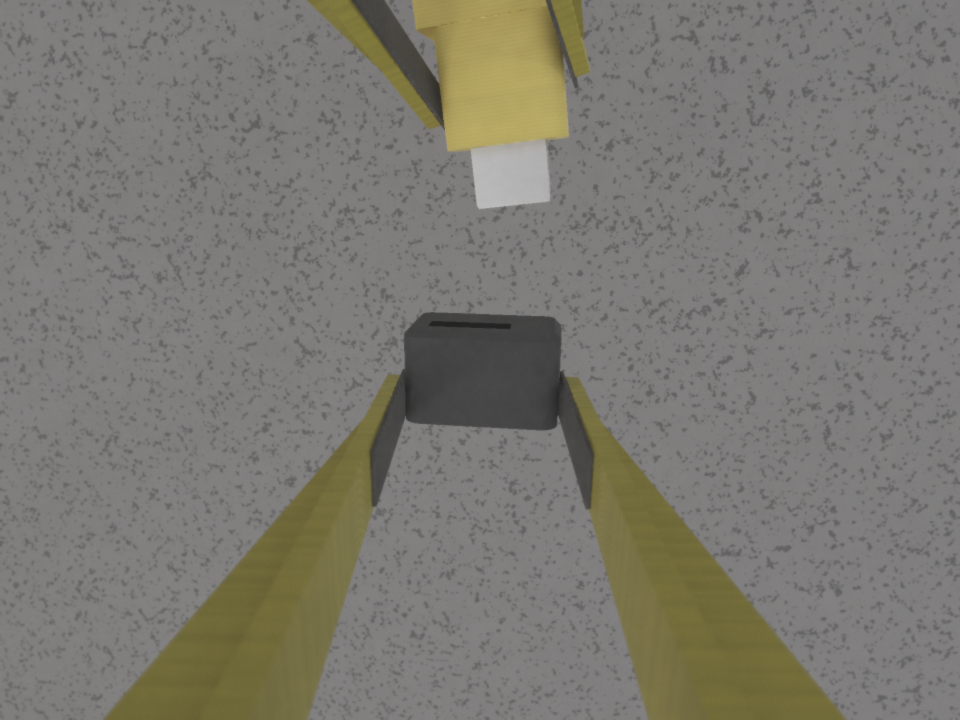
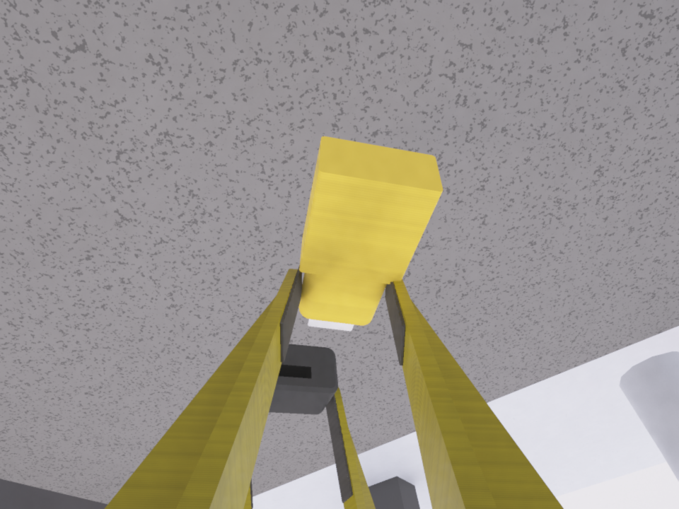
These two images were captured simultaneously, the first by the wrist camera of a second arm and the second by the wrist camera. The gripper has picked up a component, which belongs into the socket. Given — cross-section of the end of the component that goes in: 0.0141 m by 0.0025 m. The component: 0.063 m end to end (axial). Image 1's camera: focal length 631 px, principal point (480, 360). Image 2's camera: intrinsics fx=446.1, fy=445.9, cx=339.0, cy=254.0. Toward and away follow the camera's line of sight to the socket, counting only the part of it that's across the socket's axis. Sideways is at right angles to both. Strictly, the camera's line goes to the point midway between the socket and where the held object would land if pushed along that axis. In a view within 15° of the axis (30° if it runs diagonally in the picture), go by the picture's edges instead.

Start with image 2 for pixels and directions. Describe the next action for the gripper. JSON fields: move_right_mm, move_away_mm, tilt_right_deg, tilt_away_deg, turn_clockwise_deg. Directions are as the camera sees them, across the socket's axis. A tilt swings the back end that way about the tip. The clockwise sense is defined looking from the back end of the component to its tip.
{"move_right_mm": -5.2, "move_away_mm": -7.3, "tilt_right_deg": 6, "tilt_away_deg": 4, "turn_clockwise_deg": -6}
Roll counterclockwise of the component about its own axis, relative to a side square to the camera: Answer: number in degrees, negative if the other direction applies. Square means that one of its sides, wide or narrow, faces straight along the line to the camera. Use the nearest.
13
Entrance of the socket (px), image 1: (470, 324)
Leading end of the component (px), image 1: (514, 204)
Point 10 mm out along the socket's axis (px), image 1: (470, 274)
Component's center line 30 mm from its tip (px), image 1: (497, 32)
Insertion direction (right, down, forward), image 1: [-0.01, 0.96, 0.29]
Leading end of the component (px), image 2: (329, 325)
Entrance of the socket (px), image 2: (288, 370)
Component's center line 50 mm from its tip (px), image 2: (366, 208)
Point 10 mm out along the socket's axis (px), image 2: (295, 356)
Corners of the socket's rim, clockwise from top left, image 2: (265, 363), (311, 366), (311, 378), (265, 375)
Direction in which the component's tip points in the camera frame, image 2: [-0.19, 0.67, 0.72]
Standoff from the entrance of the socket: 23 mm
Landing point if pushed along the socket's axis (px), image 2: (310, 361)
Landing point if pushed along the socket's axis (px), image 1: (511, 321)
